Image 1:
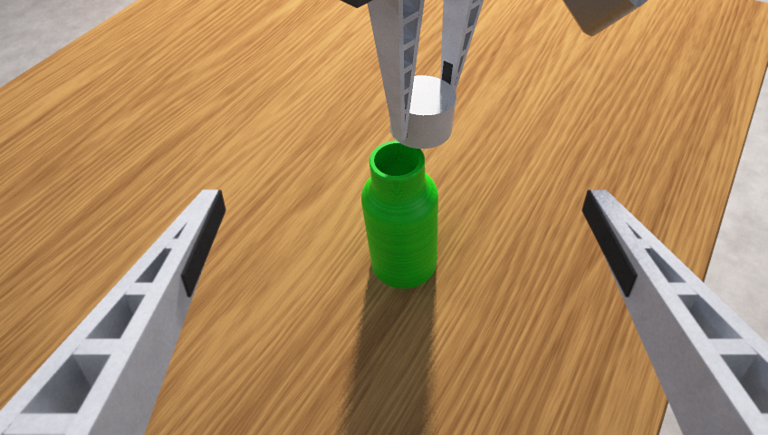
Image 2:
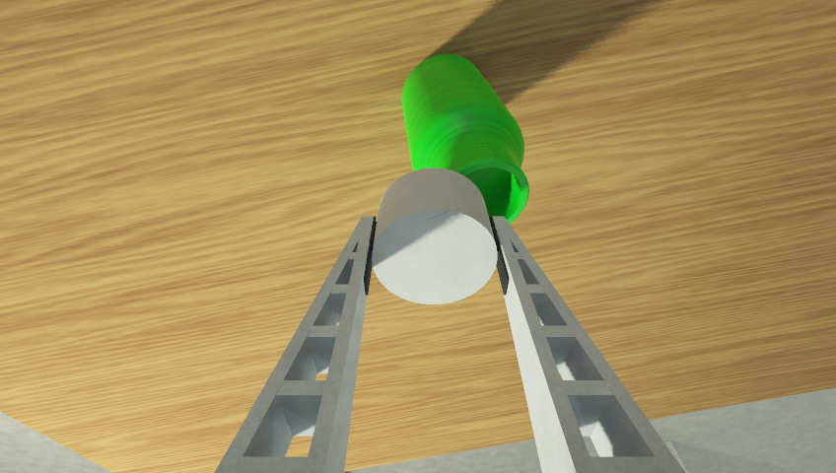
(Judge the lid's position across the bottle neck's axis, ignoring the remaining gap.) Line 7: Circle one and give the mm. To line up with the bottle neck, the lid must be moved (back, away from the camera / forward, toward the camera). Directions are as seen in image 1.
Forward, toward the camera, 16.3 mm
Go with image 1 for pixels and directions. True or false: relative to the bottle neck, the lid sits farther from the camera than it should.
True
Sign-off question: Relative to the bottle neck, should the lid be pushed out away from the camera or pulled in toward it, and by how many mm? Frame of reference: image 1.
In toward the camera, 16.3 mm
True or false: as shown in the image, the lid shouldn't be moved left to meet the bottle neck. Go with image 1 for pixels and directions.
False
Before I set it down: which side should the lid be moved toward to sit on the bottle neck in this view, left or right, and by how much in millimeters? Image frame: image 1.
Left, 16.3 millimeters
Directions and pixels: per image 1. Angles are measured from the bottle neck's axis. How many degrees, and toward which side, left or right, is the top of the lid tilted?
4.5 degrees, right
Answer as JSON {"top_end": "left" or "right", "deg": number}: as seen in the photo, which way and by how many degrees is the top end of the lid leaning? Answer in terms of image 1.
{"top_end": "right", "deg": 4.5}
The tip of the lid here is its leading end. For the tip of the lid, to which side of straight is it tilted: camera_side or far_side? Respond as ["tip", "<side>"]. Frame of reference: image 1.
["tip", "camera_side"]
